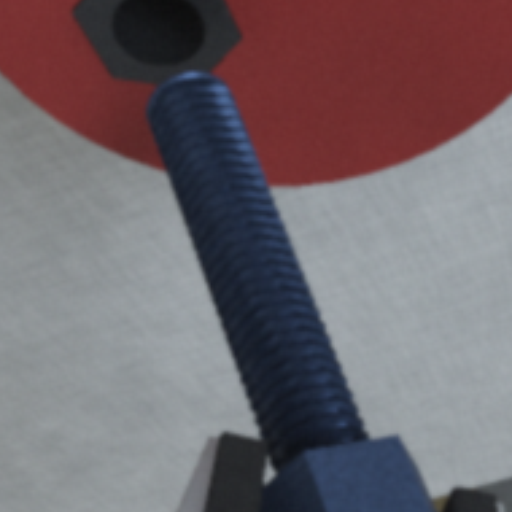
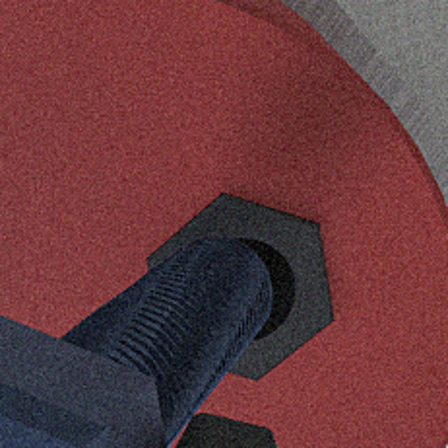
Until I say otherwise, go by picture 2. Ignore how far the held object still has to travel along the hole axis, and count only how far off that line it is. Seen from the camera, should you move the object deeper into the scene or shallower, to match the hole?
Deeper
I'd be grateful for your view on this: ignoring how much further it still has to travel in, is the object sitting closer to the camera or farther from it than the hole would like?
closer
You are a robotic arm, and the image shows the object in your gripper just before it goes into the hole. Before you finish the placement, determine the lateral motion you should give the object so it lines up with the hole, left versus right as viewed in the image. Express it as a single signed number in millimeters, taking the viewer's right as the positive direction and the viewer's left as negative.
+2 mm
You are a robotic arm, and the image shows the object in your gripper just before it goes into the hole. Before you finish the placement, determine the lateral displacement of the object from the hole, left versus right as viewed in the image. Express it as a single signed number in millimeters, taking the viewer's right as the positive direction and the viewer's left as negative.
-2 mm
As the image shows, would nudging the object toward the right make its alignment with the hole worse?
No
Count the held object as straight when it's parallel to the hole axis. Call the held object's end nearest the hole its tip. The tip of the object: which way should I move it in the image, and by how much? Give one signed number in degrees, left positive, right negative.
12.4°
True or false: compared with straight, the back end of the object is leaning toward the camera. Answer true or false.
true
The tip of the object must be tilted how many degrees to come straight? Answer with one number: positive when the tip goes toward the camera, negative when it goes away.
+6.6°
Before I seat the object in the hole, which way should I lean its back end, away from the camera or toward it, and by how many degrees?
Away from the camera, by 6.6 degrees.
